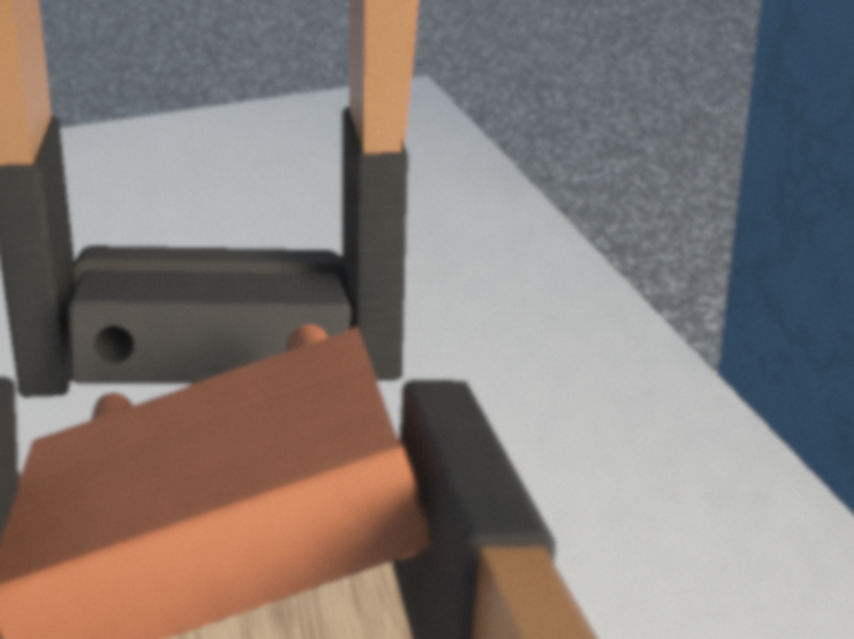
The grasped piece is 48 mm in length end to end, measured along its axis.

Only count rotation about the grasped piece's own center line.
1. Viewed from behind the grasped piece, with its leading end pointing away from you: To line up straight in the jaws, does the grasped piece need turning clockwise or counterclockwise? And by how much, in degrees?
21° clockwise
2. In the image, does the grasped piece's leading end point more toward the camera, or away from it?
away
